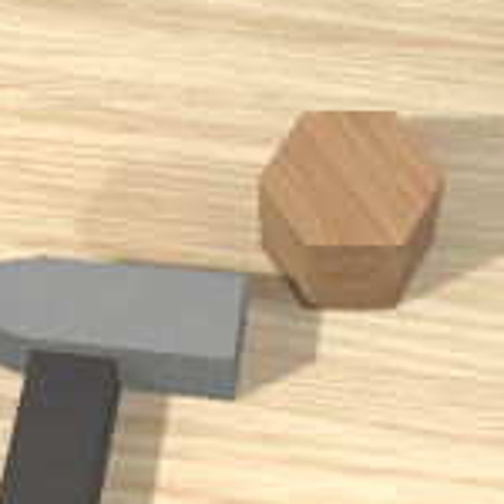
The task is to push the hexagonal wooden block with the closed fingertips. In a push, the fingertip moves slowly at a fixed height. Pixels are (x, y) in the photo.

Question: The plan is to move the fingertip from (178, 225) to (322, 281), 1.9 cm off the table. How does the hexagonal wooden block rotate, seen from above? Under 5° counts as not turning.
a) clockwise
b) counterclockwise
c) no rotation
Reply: b
